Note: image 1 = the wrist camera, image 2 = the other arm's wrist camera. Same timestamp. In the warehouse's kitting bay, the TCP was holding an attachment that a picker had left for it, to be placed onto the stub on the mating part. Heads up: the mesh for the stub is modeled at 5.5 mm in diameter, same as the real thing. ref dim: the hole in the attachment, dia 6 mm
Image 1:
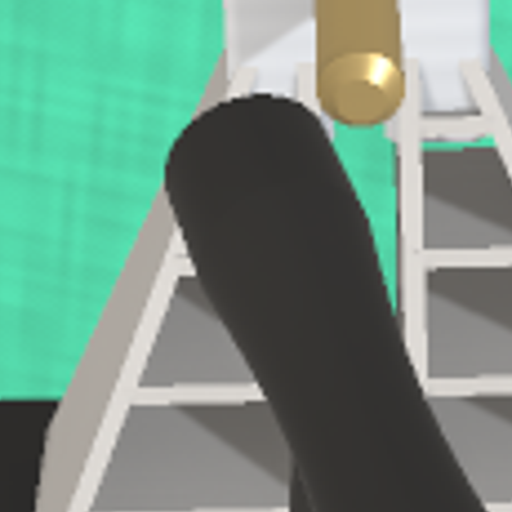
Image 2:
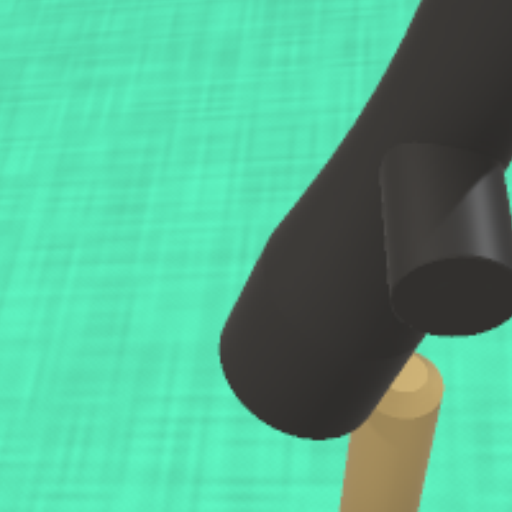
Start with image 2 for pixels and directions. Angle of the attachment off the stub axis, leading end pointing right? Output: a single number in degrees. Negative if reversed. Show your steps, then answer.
Leading end at [298, 366]
20 mm back along its center line: [423, 157]
If it were straight, that would be at [320, 134]
The difference has a component of 105.2 px right
At about 19.24 px/mm, that's 105.2 / 19.24 = 5.5 mm
Its tail end leans asin(5.5 / 20) = 16° that way, so its leading end points left
So: -16

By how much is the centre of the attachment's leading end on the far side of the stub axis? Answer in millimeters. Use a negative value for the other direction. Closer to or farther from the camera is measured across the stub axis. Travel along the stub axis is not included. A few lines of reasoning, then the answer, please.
Image 2: leading end at [298, 366], stub at [402, 371]
Image 1: leading end at [246, 161], stub at [361, 101]
Let g be the gap along the axis, d the offset away from image 2's camera, and s the offset to the right in image 2
s ≈ -6.6 mm
In image 2 it looks -1.1 mm out along the axis: 0.61 g + 0.79 d + 0.05 s = -1.1
In image 1 it looks 3.4 mm out along the axis: 0.56 g - 0.81 d + 0.19 s = 3.4
Solving: g = 3.3 mm, d = -3.5 mm
So: -3.5
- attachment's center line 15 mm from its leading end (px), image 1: [314, 321]
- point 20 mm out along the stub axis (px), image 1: [370, 308]
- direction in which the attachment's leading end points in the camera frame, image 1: [-0.26, -0.50, 0.83]
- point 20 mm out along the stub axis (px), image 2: [441, 151]
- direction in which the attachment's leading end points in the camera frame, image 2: [-0.27, 0.70, 0.66]
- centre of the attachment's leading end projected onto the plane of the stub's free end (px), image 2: [295, 397]
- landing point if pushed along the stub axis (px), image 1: [247, 131]

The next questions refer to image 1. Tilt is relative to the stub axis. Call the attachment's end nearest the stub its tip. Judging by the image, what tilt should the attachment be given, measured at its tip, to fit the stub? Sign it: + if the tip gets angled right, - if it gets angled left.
16°

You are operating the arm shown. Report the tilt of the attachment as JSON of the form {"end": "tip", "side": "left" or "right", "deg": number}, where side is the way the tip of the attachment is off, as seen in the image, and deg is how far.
{"end": "tip", "side": "left", "deg": 16}

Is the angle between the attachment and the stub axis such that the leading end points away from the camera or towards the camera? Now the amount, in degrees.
2° towards
